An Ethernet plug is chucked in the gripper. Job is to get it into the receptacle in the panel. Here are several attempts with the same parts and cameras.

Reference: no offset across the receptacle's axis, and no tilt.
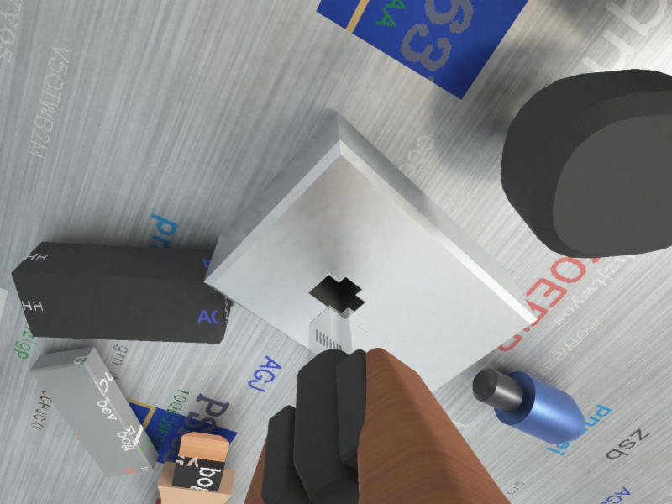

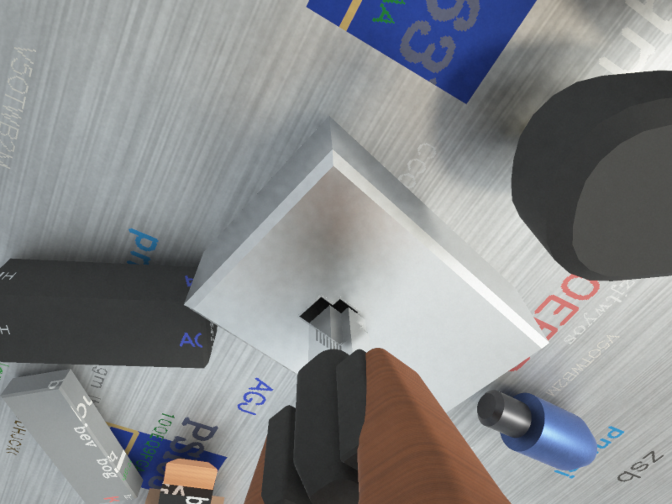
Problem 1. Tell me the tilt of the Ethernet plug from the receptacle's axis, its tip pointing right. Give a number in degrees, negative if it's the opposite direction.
0
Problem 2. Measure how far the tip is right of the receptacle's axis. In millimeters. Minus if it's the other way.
2
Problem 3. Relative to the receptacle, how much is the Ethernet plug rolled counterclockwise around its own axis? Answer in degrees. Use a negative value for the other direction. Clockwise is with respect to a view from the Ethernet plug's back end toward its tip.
0
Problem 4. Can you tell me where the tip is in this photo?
(339, 327)
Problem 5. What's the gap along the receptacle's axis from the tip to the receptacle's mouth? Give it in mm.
0 mm

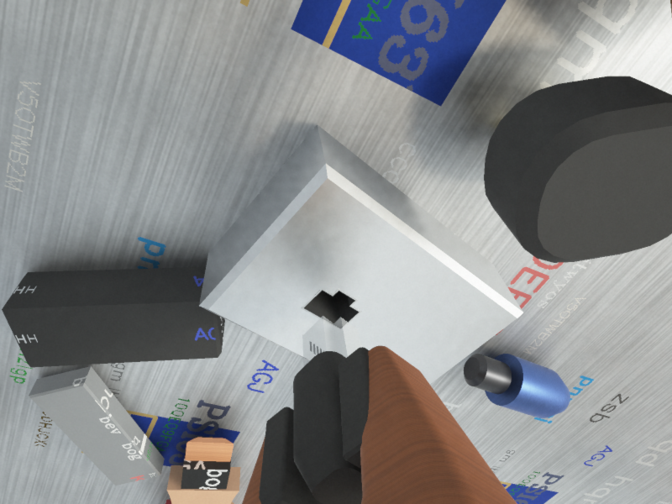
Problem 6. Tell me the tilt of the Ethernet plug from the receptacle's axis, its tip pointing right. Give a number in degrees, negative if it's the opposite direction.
0
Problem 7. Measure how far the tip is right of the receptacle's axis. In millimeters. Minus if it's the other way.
-1
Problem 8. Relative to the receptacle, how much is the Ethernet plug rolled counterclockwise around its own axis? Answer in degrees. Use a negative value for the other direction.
-2
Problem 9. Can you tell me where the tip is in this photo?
(332, 339)
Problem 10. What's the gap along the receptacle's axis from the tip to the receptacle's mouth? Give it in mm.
12 mm

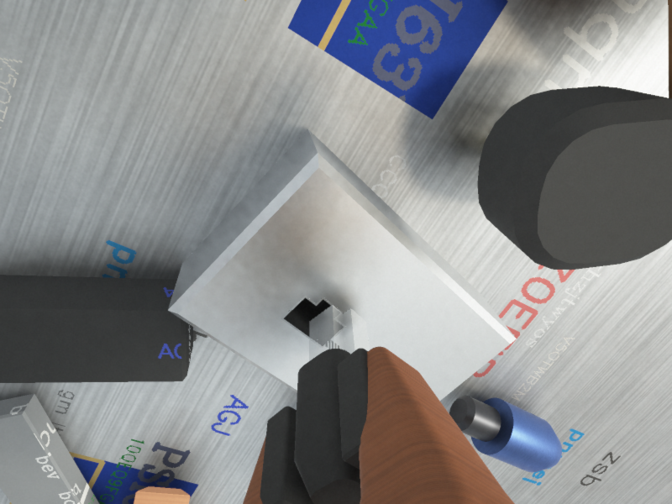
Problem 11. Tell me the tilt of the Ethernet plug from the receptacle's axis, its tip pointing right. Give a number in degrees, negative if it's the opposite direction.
7
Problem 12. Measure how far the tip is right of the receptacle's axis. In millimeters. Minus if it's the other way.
5
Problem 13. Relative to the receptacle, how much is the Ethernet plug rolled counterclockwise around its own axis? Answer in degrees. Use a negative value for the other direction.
-3
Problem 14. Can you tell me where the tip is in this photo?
(339, 327)
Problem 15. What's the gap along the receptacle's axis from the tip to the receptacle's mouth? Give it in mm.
3 mm

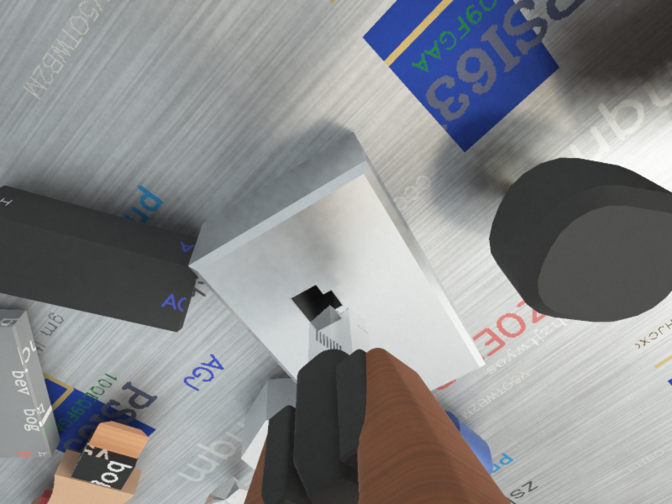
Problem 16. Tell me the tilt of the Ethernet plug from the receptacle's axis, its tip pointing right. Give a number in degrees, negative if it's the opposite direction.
3
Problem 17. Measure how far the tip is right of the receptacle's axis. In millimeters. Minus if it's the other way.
5
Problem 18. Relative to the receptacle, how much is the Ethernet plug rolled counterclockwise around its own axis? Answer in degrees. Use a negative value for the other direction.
16
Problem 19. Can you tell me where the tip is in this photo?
(339, 327)
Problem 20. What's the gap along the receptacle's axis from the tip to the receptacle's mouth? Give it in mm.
12 mm

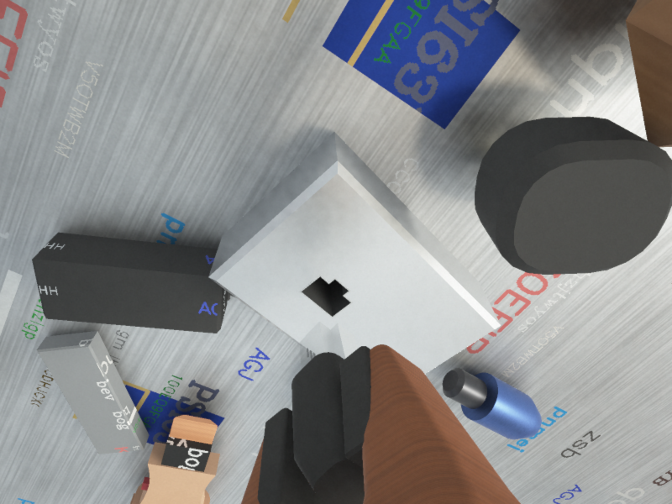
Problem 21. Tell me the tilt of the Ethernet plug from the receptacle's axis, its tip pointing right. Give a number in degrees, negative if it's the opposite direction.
-4
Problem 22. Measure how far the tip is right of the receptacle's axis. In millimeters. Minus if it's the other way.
0
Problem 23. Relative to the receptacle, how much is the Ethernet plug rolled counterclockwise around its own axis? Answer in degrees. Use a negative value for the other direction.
3
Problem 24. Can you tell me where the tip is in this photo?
(328, 345)
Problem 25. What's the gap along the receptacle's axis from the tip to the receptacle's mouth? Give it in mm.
23 mm

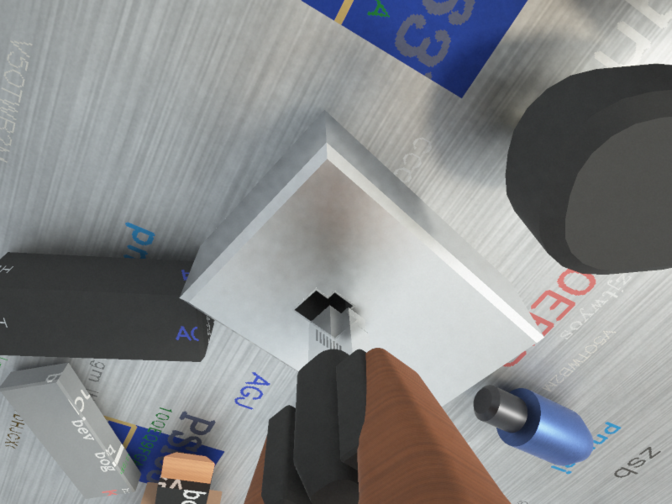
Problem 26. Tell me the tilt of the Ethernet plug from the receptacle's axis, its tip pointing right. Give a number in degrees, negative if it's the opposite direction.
0
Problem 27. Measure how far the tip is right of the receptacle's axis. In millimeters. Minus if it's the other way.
3
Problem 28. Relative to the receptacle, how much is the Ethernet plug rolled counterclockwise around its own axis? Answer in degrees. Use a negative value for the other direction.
0
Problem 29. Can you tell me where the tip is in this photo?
(339, 327)
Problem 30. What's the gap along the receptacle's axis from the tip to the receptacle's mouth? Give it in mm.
1 mm

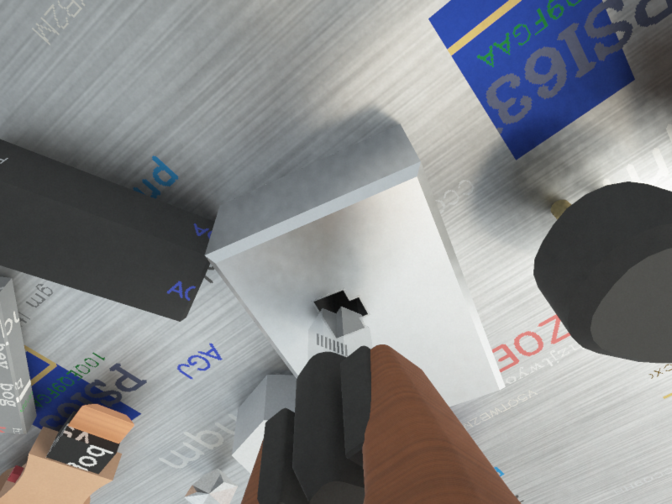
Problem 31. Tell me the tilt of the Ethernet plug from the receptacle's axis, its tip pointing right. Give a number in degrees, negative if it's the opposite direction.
1
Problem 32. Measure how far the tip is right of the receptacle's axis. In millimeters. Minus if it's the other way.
0
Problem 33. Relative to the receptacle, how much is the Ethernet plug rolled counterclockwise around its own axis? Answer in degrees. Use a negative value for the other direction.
37
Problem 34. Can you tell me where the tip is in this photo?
(339, 327)
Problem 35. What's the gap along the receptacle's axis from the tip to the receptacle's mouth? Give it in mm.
2 mm
